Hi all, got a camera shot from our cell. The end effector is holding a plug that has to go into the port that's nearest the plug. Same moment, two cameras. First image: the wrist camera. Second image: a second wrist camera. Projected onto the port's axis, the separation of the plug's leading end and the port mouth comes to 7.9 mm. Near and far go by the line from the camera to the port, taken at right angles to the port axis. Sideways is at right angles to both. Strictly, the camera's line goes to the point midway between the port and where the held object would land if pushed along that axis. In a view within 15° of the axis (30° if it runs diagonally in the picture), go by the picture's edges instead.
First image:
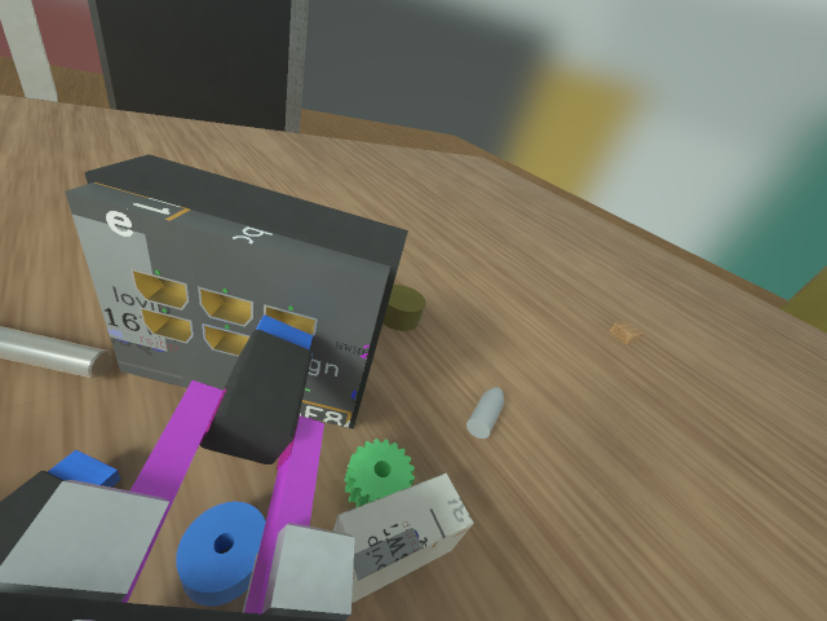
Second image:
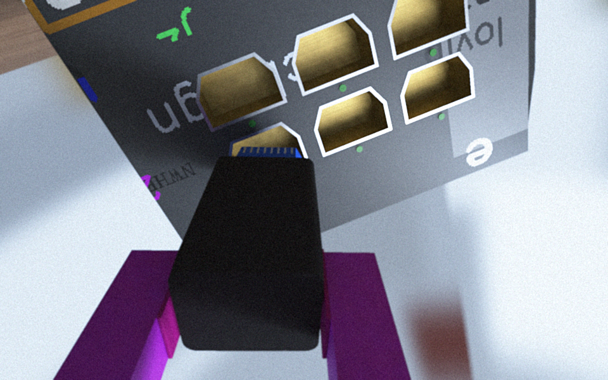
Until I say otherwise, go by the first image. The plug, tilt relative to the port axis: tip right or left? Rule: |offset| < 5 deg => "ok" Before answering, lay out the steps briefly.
Tip at [282, 335]
30 mm back along its center line: [263, 392]
If it were straight, that would be at [247, 390]
The difference has a component of 14.9 px right
At about 3.05 px/mm, that's 14.9 / 3.05 = 4.9 mm
Its rear end leans asin(4.9 / 30) = 9° that way, so its tip points left
Answer: left
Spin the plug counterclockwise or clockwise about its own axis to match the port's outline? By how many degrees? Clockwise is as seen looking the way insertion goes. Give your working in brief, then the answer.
Across its tip, its midline runs from [257, 325] to [305, 345]
Matched to the port, that would run from [256, 331] to [308, 338]
So it's rolled about 20° clockwise
Answer: 20 deg counterclockwise
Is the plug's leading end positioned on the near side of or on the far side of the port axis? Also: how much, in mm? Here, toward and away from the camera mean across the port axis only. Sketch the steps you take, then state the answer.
The first image: tip at [282, 335], port at [289, 325]
The second image: tip at [269, 168], port at [265, 154]
Let g be the gap along the axis, d the offset away from the first image's camera, and s the offset to the right in the first image
s ≈ -0.3 mm
In the first image it looks 4.9 mm out along the axis: 0.69 g + 0.72 d = 4.9
In the second image it looks 3.8 mm out along the axis: 0.38 g - 0.91 d - 0.18 s = 3.8
Solving: g = 7.9 mm, d = -0.8 mm
Answer: 0.8 mm to the near side
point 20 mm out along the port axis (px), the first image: [269, 356]
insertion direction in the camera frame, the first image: [0.09, -0.56, 0.82]
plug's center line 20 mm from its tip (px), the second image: [263, 209]
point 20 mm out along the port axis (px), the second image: [273, 184]
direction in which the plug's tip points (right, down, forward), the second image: [-0.02, -0.52, 0.85]
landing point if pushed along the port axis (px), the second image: [266, 157]
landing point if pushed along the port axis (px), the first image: [290, 323]
